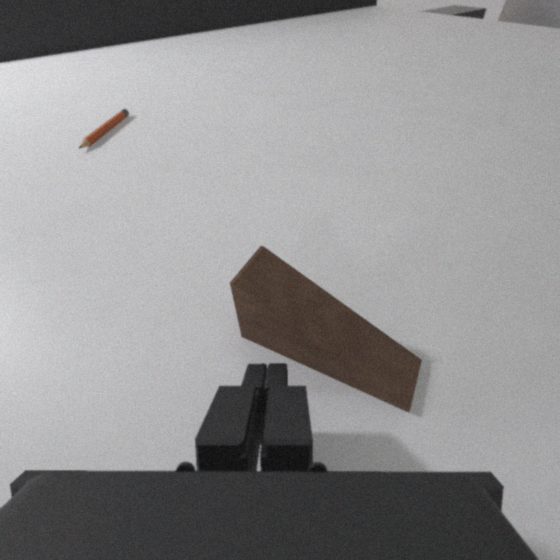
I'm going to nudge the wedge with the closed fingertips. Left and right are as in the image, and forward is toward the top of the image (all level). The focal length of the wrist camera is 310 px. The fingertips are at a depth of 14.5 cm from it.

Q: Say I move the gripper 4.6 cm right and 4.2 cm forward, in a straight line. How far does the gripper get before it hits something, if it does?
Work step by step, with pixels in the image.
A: Path of the gripper's tip: [267, 388] to [352, 314]
Height above the table: 1.7 cm to 1.7 cm
After 1.8 cm, a finger hits the wedge at [312, 341].
Answer: About 1.8 cm

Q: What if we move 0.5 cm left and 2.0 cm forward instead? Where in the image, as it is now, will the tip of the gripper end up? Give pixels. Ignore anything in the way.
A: [259, 350]

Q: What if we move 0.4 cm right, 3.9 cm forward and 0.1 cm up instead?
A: [276, 318]
